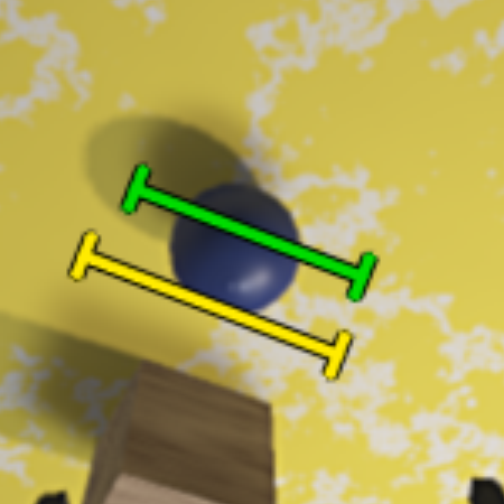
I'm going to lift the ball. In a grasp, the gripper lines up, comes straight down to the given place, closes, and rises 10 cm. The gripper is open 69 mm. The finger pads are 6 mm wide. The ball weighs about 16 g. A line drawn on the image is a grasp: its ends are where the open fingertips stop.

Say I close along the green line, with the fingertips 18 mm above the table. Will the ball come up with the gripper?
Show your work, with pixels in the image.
Open fingertips: (135, 188) and (362, 276)
Way in: clear.
The fingers overlap it by 19 mm from their tips.
Width at the pads: 35 mm
Once gripped, the pads press on it about 10° from head-on.
Weight: about 16 g
Center of mass: (235, 249), 6 mm horizontally from the middle of where it's gripped
The pads can hold that.
Answer: Yes
